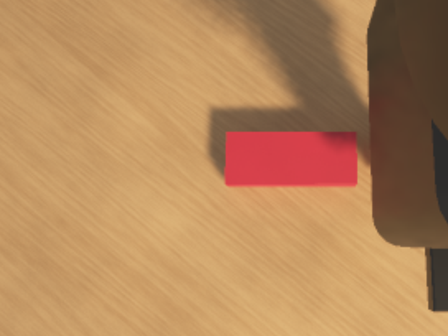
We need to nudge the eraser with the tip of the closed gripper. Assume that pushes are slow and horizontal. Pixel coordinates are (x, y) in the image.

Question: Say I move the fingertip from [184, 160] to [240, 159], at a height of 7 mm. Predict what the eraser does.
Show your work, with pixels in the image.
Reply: In the image, it goes mostly right.
The center of mass is at [291, 160].
The push's line passes through the center of mass.
Pushing right, through the center of mass, slides it with almost no turn.
Answer: It slides along with almost no turn.
